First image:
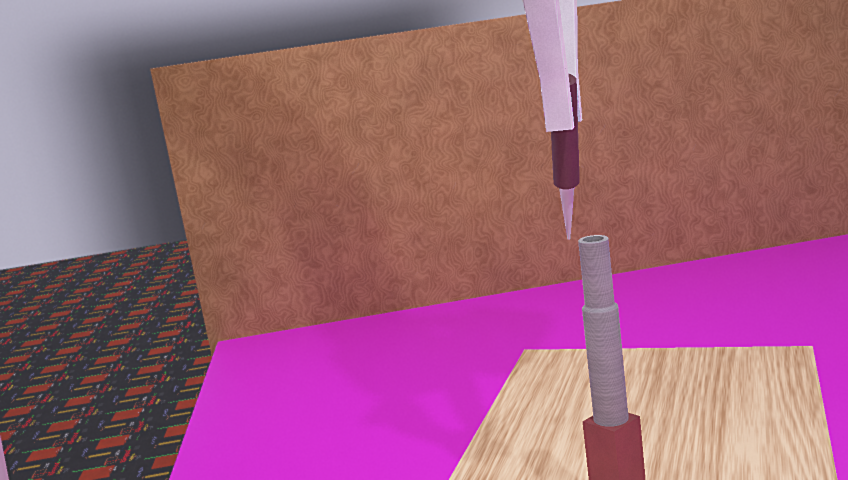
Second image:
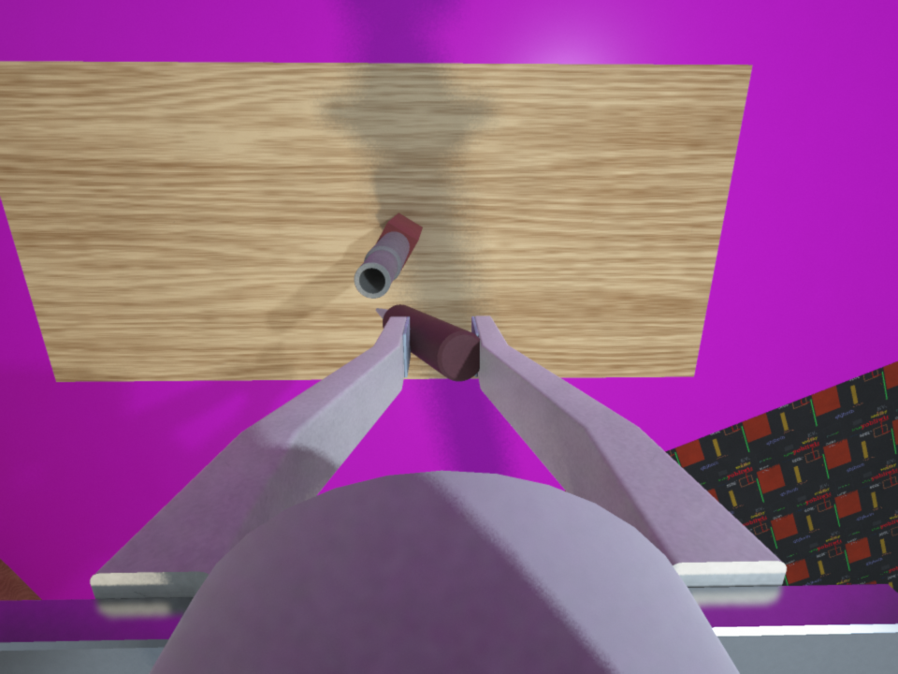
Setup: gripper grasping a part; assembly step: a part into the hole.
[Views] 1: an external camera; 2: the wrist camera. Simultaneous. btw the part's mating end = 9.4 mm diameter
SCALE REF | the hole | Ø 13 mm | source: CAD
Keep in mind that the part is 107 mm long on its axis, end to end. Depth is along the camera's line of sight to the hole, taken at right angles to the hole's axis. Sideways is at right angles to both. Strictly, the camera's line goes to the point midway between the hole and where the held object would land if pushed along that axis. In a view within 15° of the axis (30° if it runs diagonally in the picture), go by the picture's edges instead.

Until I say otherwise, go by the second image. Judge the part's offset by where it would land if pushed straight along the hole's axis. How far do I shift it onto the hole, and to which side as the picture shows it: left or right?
9.0 mm to the left

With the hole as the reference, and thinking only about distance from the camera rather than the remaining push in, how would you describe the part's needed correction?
Closer to the camera

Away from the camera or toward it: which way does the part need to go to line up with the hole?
toward

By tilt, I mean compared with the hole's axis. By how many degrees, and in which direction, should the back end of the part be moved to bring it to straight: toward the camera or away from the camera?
17°, away from the camera

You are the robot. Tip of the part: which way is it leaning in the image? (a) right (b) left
b
